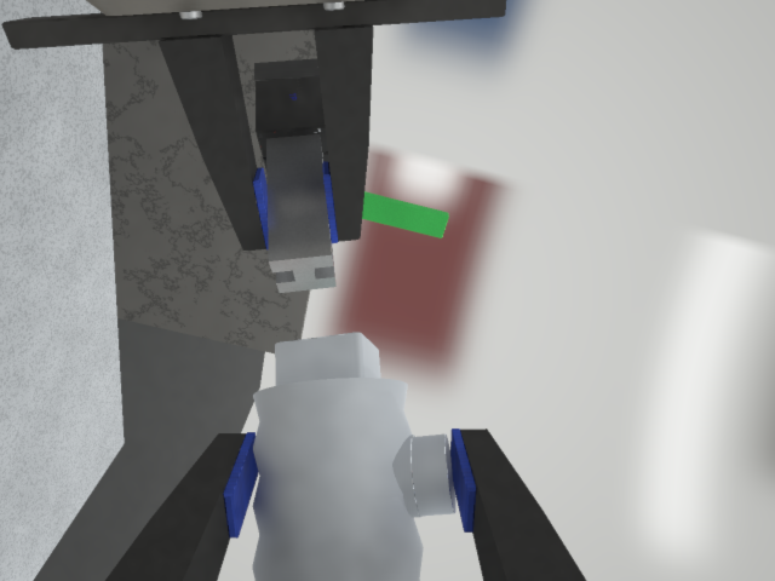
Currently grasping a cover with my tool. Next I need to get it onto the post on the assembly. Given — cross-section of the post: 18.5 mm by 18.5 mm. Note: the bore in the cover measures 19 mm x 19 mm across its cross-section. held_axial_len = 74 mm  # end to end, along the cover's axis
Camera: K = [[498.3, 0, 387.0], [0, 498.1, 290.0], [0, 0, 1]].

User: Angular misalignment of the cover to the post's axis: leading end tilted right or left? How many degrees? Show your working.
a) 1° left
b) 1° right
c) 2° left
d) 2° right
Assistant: Leading end at (329, 346)
50 mm back along its center line: (338, 539)
If it were straight, that would be at (346, 539)
The difference has a component of 6.6 px left
At about 4.13 px/mm, that's 6.6 / 4.13 = 1.6 mm
Its back end leans asin(1.6 / 50) = 2° that way, so its leading end points right
So: d

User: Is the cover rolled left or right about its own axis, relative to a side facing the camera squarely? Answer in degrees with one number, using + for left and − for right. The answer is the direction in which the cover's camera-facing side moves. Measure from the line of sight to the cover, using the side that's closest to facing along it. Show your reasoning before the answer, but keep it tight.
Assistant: Across its leading end, its midline runs from (289, 351) to (370, 341)
Square to the camera, that would run from (286, 348) to (371, 343)
So it's rolled about 17° left
So: 17

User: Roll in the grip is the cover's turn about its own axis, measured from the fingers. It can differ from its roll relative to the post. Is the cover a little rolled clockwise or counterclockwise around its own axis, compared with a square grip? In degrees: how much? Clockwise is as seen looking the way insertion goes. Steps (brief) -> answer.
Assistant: Across its leading end, its midline runs from (289, 351) to (370, 341)
Square in the fingers, that would run from (287, 349) to (371, 343)
So it's rolled about 13° counterclockwise
So: Counterclockwise, 13°

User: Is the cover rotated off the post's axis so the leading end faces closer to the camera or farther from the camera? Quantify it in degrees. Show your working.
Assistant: If it were straight, the cover would be seen about 66° from end-on
It's seen about 77° from end-on
Its back end leans 77 - 66 = 11° farther from the camera, so its leading end points closer to the camera
So: Closer, 11°

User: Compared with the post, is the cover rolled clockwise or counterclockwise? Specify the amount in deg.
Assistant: Counterclockwise, 13°
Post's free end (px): (304, 274)
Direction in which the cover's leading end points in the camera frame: [-0.08, -0.94, 0.33]
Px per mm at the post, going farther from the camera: 1.7
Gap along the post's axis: 25.2 mm
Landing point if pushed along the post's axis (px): (323, 272)
